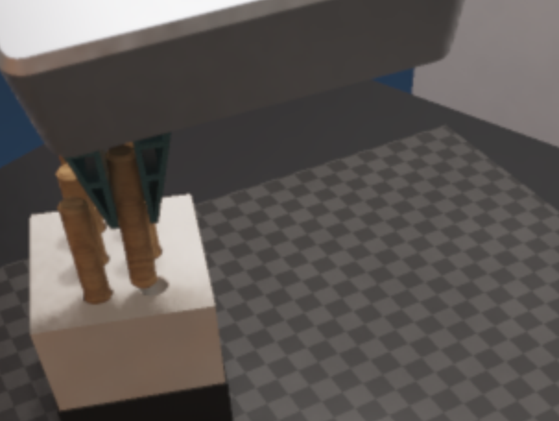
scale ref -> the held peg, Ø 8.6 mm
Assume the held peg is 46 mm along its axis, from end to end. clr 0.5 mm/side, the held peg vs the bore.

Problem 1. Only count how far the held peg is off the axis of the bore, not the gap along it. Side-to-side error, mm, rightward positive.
-2.6 mm

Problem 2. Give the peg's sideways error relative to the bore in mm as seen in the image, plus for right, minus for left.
-2.6 mm

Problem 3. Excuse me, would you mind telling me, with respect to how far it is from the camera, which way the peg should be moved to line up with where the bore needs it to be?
Farther from the camera

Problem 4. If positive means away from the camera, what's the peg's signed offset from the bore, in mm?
-3.0 mm

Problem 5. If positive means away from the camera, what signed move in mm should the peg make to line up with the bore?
+3.0 mm

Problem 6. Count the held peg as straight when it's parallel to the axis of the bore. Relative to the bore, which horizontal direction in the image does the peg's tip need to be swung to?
Right
